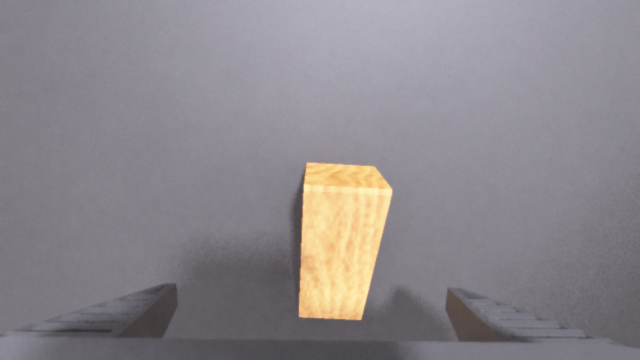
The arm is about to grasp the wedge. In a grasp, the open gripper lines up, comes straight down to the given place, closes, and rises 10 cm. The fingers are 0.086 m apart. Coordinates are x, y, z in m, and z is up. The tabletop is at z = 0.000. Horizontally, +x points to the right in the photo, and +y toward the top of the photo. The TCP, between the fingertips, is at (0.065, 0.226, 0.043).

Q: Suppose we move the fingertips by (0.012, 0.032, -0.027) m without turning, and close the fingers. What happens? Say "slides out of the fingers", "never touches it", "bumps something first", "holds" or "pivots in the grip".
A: holds

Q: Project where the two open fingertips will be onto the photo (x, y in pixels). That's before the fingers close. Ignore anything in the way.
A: (229, 177) and (461, 182)

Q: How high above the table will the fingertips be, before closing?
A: 0.016 m

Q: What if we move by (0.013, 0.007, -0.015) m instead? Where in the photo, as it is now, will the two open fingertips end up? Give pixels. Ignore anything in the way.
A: (227, 254) and (470, 257)

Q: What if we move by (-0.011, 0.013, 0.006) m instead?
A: (126, 266) and (418, 270)

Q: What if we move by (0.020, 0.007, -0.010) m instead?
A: (243, 260) and (495, 264)
